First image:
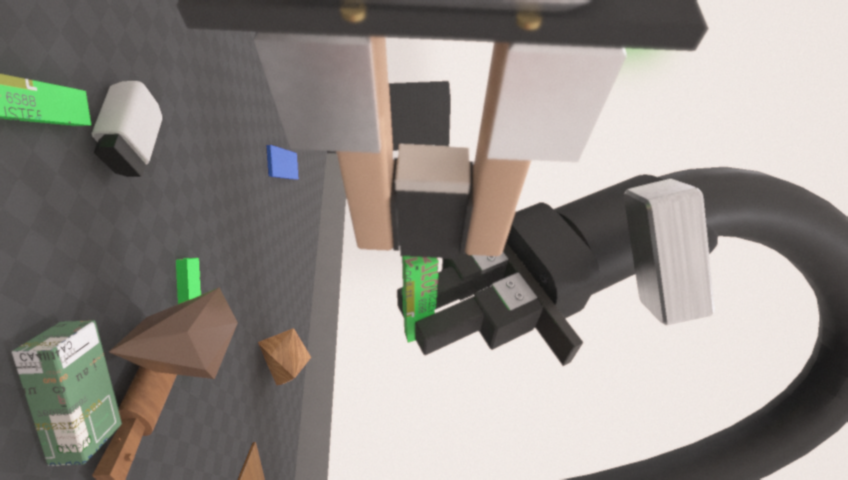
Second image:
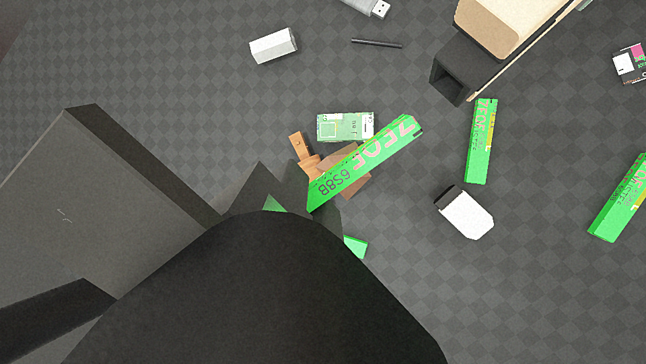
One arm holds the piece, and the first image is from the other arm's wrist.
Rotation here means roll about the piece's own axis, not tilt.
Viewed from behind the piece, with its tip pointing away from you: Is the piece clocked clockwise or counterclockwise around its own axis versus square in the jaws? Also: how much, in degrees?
counterclockwise, 9.3°
